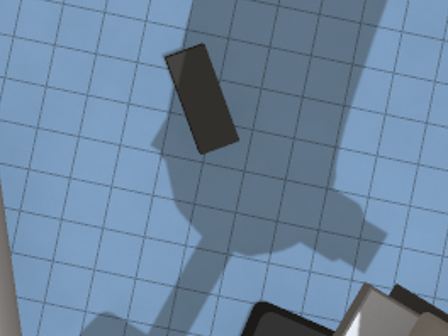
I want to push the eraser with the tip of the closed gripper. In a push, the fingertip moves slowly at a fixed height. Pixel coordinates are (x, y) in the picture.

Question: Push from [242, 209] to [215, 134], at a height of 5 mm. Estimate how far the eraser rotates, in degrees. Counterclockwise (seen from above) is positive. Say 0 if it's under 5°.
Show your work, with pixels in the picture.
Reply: In the picture, it goes mostly up.
The center of mass is at [201, 98].
The push's line passes through the center of mass.
Pushing up, through the center of mass, slides it with almost no turn.
Answer: 0
